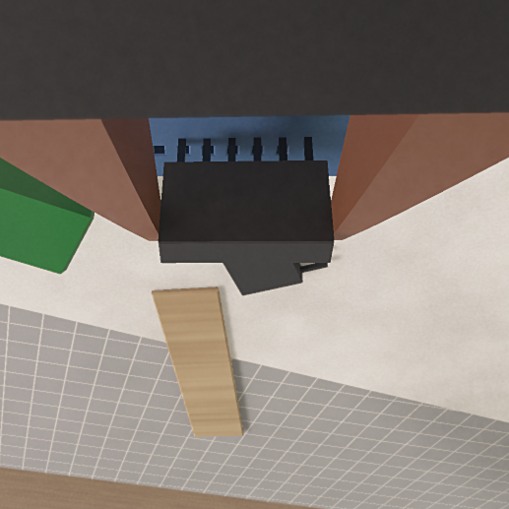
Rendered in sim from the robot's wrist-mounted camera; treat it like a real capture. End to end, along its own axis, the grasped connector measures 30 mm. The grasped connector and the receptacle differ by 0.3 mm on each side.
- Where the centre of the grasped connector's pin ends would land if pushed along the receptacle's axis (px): [244, 140]
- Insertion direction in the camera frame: [0.05, -0.85, 0.53]
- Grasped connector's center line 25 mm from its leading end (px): [245, 234]

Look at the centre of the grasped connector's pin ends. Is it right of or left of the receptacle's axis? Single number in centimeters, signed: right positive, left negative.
+0.5
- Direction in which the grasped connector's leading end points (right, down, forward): [0.05, -0.85, 0.53]
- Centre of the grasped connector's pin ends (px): [244, 140]

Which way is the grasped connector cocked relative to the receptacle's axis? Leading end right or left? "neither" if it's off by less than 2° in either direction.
neither

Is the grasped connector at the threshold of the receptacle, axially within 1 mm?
Yes
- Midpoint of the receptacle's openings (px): [220, 150]

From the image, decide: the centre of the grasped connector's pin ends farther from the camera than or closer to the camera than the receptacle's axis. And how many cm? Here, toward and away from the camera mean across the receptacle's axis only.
Closer, 0.3 cm
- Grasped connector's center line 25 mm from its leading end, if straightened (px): [245, 234]
